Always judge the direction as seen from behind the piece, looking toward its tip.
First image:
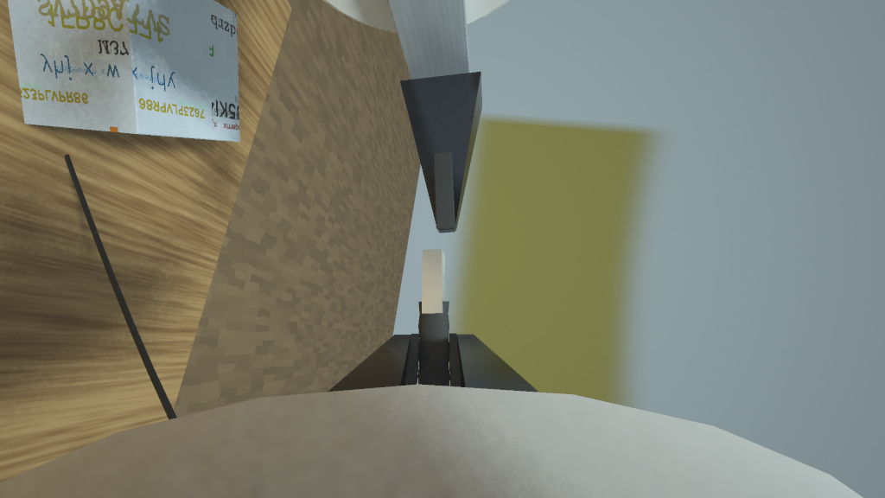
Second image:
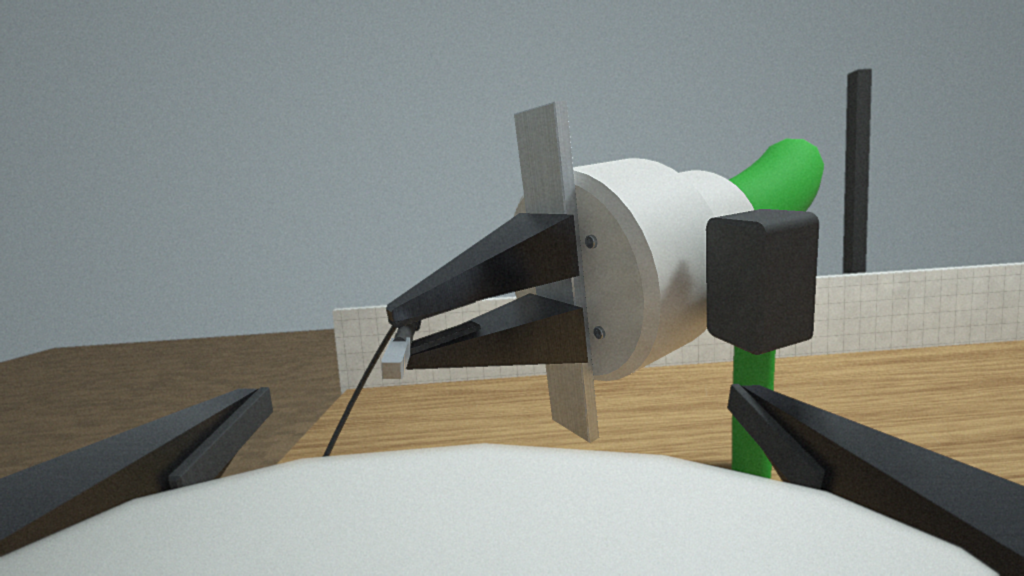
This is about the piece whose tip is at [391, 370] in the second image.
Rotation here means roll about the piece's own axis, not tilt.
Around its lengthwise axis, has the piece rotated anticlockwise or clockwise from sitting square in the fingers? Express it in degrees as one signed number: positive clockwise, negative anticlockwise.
-10
